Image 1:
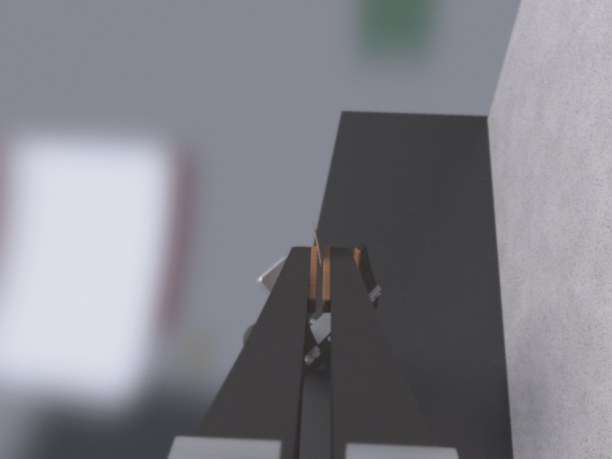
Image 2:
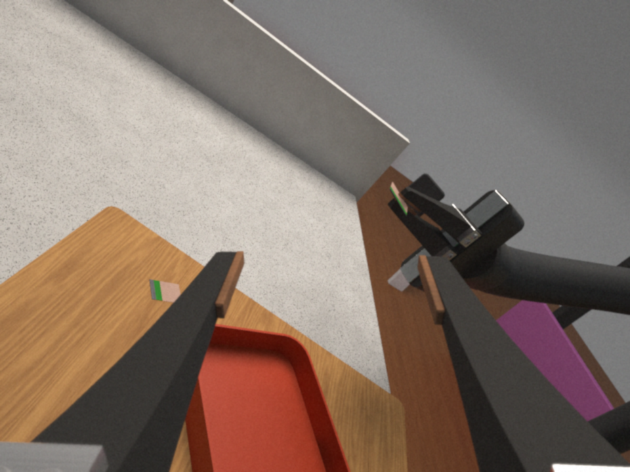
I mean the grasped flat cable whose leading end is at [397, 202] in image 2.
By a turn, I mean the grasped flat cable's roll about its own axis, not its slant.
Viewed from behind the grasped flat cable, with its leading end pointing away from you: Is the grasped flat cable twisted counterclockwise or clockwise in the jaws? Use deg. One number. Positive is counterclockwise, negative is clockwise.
12.2

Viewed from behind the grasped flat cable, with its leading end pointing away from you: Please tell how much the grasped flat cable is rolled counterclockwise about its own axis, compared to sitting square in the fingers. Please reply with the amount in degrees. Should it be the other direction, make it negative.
12.2
